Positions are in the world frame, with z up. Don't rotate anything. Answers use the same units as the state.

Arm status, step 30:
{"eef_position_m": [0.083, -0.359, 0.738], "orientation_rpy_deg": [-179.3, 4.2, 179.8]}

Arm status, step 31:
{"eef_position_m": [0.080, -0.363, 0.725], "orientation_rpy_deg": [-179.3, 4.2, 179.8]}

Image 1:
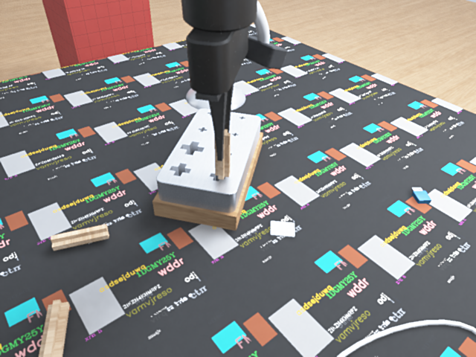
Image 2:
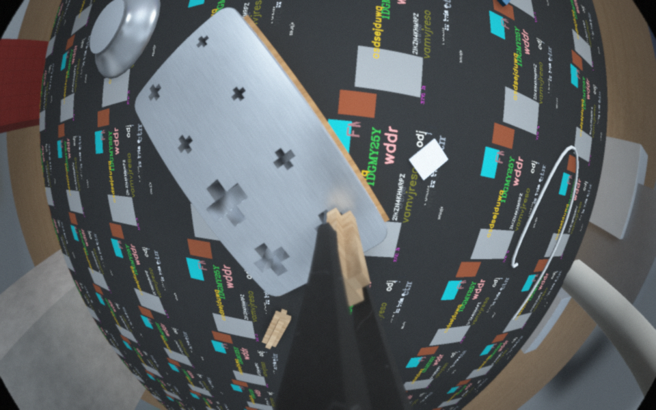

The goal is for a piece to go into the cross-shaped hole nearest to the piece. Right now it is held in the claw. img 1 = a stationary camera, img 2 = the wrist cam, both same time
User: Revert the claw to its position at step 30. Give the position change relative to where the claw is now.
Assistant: [0.003, 0.004, 0.013]
